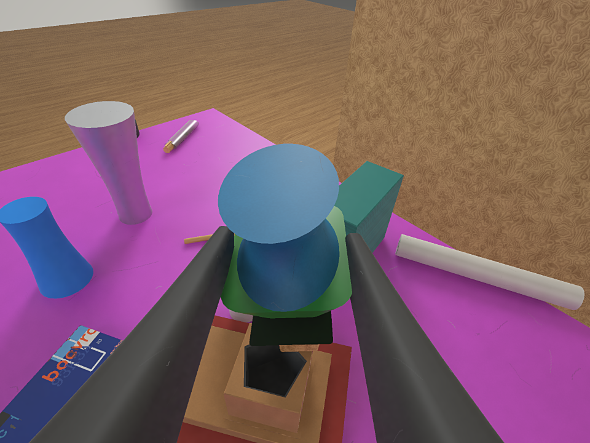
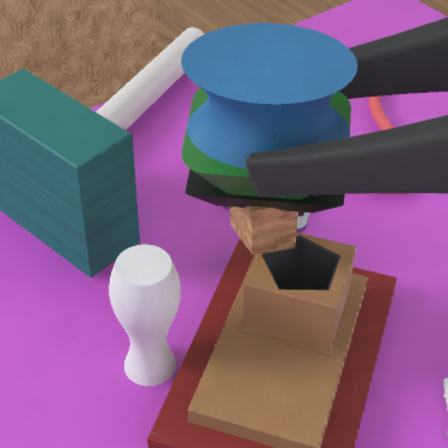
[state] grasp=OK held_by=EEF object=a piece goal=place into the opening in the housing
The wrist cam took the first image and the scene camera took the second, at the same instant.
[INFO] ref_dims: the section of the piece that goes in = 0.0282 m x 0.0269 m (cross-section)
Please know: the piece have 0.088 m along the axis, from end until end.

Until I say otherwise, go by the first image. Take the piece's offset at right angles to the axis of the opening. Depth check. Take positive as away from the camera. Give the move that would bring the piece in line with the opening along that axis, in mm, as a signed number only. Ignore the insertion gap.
-15.5
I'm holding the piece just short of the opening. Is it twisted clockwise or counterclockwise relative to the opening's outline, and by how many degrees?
Counterclockwise, 11 degrees.
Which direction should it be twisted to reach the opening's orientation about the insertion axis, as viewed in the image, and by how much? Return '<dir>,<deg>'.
clockwise,11
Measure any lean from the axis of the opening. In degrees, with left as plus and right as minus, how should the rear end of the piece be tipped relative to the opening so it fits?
-8°
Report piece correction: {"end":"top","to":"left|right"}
{"end":"top","to":"right"}
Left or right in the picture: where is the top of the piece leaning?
Left
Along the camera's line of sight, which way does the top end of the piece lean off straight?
Away from the camera
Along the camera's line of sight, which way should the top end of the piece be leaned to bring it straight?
Toward the camera
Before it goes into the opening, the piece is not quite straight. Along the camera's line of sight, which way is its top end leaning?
Away from the camera
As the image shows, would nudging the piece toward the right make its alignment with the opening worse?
Yes
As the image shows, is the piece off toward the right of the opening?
Yes
